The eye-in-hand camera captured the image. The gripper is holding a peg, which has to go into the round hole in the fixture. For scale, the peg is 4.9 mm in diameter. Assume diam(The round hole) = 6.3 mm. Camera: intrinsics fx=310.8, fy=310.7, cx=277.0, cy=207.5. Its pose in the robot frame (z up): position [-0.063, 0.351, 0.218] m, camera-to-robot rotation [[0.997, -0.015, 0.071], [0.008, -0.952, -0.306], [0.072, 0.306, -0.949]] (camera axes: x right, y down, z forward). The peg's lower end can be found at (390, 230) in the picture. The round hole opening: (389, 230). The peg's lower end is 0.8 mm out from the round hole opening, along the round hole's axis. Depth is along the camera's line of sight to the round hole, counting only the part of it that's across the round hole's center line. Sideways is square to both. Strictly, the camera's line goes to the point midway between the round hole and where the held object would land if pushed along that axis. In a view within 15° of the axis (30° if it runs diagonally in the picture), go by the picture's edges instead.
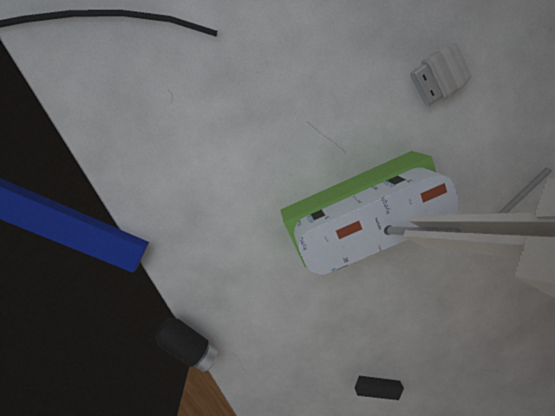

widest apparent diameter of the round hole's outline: 11 px
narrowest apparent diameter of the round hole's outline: 9 px
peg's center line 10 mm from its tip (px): (400, 230)
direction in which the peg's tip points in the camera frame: [-0.23, 0.04, 0.97]
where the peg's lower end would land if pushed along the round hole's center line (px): (389, 229)
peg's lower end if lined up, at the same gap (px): (389, 230)
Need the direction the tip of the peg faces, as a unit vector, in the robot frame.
[-0.16, -0.34, -0.93]
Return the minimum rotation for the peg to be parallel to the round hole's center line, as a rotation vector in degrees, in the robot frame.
[20, -9, 0]
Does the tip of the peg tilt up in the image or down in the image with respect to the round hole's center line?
down
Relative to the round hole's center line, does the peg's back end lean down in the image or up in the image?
up
